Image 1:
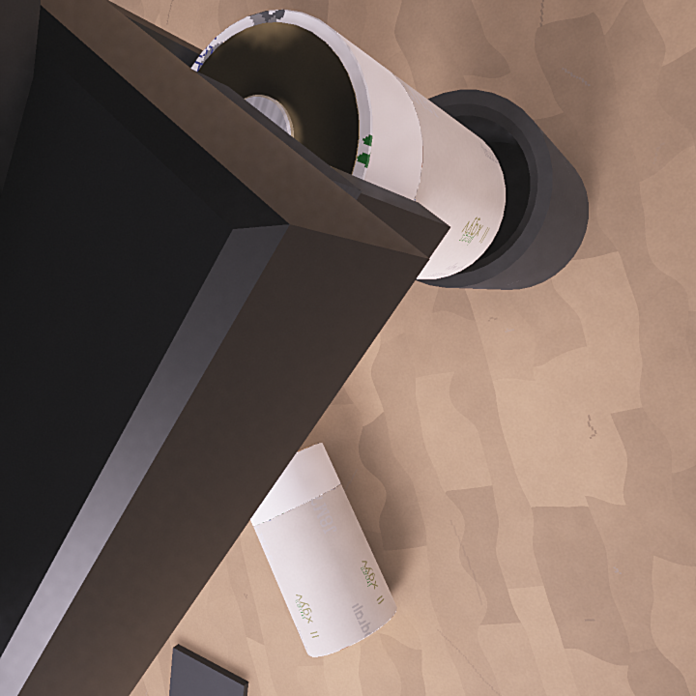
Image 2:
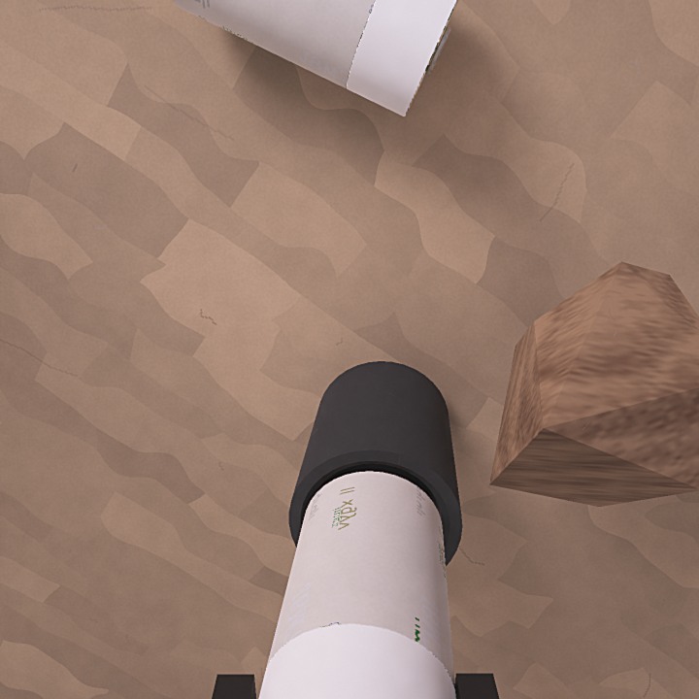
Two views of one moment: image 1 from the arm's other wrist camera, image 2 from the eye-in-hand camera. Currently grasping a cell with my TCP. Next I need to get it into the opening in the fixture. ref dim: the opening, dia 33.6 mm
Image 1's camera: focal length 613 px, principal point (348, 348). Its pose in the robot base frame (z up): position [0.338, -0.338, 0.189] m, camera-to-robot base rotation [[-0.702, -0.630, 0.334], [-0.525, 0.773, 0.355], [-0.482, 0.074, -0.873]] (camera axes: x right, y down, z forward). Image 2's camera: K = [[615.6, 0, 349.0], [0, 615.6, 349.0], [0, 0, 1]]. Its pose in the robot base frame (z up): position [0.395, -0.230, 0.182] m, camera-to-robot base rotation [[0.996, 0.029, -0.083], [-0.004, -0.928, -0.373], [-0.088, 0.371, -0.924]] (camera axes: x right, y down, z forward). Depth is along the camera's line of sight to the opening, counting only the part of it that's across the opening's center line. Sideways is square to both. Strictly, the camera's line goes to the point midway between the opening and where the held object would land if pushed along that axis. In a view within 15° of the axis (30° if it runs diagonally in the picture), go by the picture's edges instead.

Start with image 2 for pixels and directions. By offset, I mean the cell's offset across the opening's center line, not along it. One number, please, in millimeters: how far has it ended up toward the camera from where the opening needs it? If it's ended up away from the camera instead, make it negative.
+4.3 mm
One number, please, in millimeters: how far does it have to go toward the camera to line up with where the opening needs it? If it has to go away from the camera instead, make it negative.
-4.3 mm
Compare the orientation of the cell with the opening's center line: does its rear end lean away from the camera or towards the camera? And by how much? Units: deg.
0.3 deg towards
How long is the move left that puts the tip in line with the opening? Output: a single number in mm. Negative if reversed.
-0.4
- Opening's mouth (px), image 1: (452, 190)
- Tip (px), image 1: (430, 202)
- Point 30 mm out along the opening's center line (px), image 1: (397, 165)
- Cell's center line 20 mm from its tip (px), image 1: (391, 189)
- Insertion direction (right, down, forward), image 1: [0.48, -0.07, 0.87]
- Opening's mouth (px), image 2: (374, 525)
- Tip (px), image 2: (372, 529)
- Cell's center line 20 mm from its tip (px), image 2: (367, 591)
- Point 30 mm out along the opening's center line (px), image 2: (367, 617)
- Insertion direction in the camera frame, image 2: [0.09, -0.37, 0.92]
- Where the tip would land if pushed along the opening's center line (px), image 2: (374, 511)
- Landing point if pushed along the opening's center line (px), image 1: (441, 207)
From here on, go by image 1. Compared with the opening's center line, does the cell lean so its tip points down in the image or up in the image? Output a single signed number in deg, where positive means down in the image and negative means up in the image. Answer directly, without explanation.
-0.3
